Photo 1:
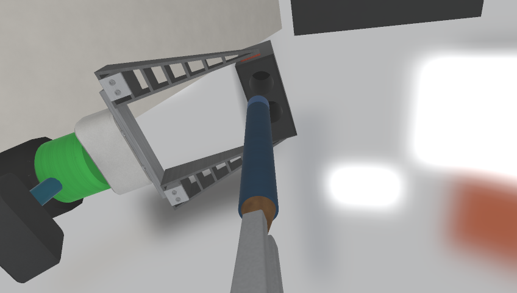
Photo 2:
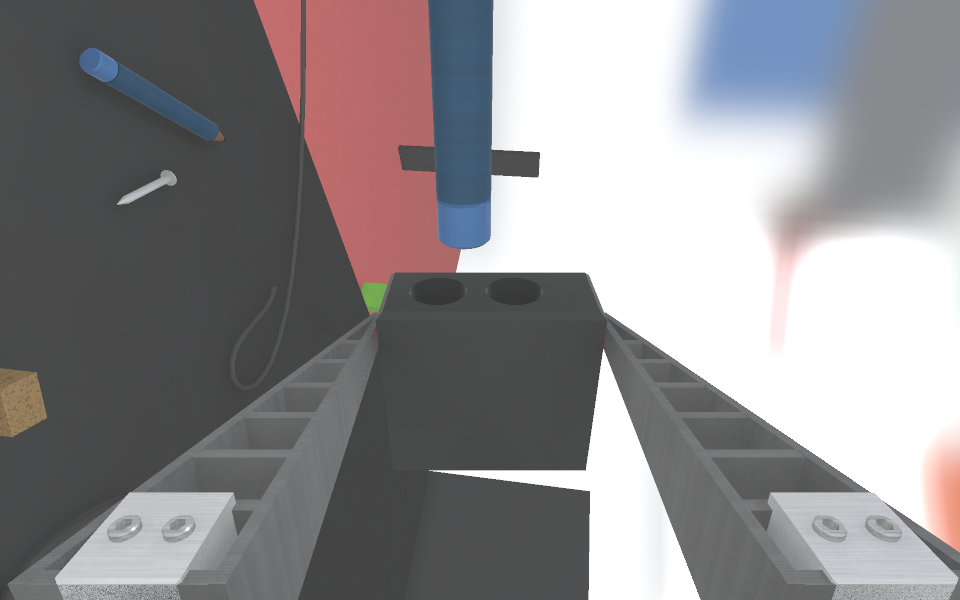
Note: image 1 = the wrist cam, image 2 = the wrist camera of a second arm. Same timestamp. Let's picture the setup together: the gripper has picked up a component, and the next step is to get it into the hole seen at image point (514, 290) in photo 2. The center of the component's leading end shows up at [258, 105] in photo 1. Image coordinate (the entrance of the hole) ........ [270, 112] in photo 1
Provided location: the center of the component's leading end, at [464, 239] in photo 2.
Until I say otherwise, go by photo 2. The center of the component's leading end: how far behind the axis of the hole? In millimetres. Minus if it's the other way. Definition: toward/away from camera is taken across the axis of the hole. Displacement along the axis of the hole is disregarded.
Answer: -6.1

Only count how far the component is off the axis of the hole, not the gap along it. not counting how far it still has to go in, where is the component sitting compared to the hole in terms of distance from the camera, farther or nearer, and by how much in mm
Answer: nearer, 6.1 mm

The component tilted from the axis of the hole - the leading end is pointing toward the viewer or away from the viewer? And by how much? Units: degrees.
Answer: 0°

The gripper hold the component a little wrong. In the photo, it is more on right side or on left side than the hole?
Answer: Left side
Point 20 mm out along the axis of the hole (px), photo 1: [271, 122]
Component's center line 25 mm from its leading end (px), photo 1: [258, 118]
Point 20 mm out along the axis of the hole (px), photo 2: [516, 235]
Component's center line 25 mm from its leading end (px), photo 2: [463, 158]
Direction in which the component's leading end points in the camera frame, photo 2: [0.00, 0.87, 0.49]
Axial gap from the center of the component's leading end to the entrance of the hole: 20.9 mm
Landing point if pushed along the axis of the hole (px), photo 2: [465, 299]
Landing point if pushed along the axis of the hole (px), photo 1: [258, 96]

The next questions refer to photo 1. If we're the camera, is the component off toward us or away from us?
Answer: toward us

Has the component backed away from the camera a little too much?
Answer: No
